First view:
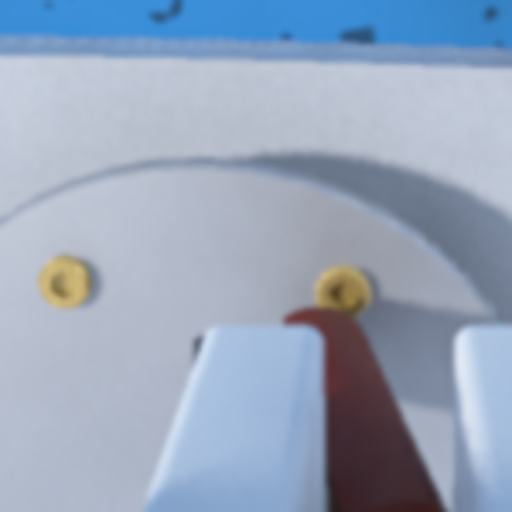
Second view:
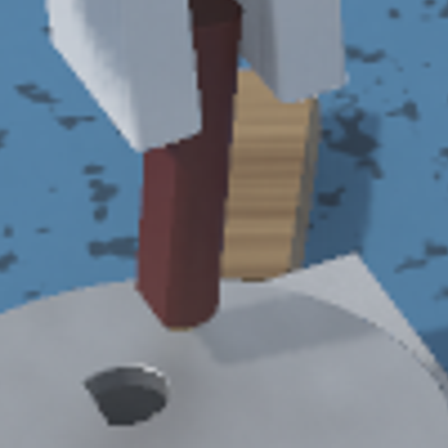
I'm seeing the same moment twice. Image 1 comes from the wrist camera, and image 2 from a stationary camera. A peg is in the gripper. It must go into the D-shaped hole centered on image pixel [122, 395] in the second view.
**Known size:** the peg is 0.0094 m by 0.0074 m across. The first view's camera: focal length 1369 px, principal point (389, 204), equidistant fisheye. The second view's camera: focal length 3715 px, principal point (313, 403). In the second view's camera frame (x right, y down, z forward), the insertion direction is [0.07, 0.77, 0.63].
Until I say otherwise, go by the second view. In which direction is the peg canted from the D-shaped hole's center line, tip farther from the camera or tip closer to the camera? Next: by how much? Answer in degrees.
closer, 3°

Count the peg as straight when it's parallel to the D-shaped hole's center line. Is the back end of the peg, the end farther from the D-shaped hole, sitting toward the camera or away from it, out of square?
Away from it

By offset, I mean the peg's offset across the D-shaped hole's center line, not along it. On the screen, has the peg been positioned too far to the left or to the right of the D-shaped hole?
It has been positioned too far to the right.

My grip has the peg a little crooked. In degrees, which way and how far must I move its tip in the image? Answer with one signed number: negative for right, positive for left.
-10°

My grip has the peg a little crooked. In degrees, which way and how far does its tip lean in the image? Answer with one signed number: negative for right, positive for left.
10°

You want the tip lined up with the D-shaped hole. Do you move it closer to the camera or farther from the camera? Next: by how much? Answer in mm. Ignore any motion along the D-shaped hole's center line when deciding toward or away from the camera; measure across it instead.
closer, 7.0 mm

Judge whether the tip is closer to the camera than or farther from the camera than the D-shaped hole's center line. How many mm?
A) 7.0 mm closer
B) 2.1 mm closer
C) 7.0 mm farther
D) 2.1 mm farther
C
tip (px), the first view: (315, 358)
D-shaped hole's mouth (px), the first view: (226, 384)
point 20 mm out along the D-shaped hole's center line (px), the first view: (197, 484)
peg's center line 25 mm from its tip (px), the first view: (361, 491)
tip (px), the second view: (173, 305)
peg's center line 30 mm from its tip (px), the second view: (192, 53)
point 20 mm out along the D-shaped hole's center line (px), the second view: (101, 239)
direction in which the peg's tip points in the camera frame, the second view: [-0.08, 0.82, 0.57]
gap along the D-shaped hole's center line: 5.4 mm
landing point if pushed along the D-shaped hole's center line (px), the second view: (178, 346)
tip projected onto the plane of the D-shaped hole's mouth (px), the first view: (318, 335)

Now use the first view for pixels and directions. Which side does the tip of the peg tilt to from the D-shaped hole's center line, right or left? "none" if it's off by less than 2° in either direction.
left

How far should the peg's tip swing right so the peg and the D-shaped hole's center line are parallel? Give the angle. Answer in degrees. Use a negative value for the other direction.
10
